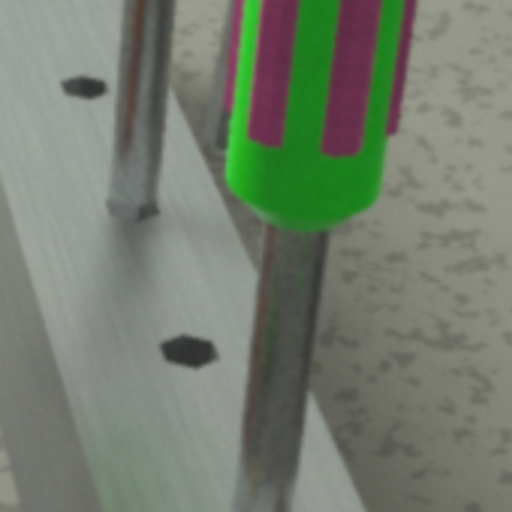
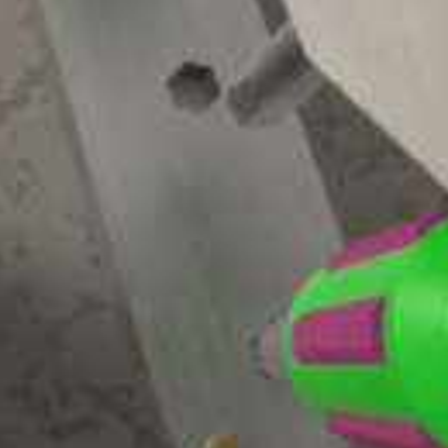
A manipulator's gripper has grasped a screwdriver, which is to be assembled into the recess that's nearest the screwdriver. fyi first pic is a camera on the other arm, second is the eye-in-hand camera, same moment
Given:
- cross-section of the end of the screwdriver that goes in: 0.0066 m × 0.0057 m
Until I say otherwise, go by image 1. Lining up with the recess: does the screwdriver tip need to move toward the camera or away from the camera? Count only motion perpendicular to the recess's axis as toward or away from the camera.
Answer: Away
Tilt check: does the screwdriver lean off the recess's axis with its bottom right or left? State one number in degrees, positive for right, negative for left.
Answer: -5
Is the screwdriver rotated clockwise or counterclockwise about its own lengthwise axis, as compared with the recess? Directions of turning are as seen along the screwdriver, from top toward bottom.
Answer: Counterclockwise
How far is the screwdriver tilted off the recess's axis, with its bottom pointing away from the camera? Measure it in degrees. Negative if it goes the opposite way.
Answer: 0
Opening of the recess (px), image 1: x=189, y=351
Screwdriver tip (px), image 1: x=232, y=143
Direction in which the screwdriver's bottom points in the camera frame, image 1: [-0.14, 0.82, 0.56]
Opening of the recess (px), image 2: x=194, y=87
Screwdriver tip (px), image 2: x=254, y=100
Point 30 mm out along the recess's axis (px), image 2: x=225, y=25
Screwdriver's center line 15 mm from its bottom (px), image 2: x=293, y=66
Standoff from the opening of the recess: 32.3 mm
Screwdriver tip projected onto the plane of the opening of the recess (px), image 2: x=214, y=153
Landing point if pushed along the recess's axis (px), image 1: x=205, y=394
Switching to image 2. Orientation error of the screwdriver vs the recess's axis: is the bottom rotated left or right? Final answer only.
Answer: Left
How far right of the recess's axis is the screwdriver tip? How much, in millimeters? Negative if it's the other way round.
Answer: 3.0
